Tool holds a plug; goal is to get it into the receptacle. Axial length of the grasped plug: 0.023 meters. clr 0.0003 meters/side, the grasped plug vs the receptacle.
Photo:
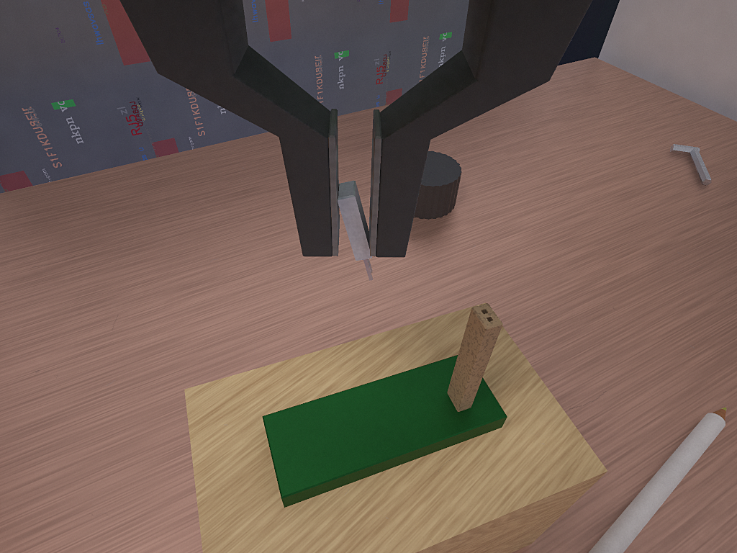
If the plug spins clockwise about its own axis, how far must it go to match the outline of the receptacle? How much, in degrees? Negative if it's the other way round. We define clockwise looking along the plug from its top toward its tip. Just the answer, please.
-19
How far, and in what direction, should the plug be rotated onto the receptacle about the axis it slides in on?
19 degrees counterclockwise
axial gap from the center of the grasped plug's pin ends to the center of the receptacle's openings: 0.013 m
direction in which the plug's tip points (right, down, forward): [0.22, 0.72, 0.65]
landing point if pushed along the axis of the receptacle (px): (369, 313)
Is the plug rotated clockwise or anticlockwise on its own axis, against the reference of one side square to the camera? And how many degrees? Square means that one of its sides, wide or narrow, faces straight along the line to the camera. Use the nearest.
clockwise, 10°
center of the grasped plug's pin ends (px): (371, 275)
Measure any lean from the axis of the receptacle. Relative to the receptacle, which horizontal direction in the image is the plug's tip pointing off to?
Right
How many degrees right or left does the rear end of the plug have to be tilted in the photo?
14° right.
